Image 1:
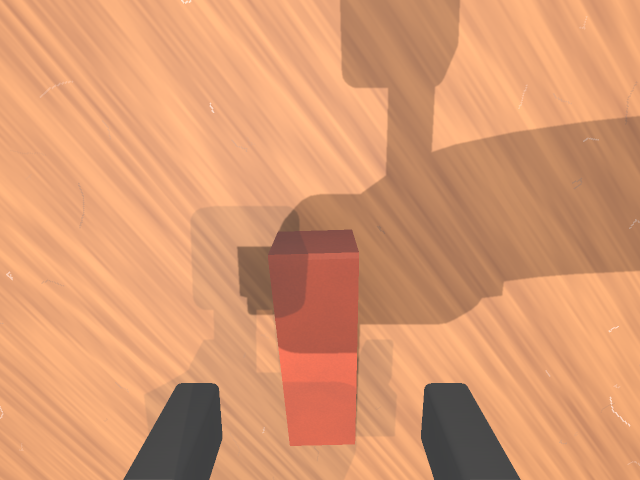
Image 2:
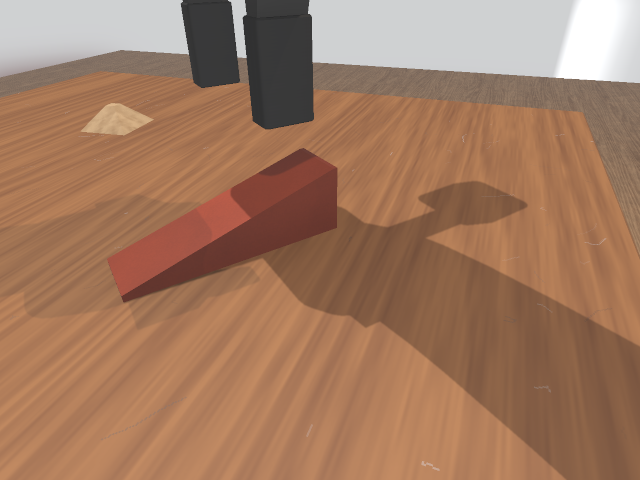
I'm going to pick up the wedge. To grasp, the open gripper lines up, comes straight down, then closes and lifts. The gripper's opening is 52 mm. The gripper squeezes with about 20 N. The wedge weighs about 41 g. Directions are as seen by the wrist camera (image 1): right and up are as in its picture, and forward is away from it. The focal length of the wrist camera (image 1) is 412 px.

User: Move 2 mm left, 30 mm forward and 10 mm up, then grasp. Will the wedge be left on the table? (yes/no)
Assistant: yes

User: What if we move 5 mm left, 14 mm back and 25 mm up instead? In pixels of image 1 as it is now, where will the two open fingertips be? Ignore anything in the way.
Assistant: (182, 327) and (412, 327)
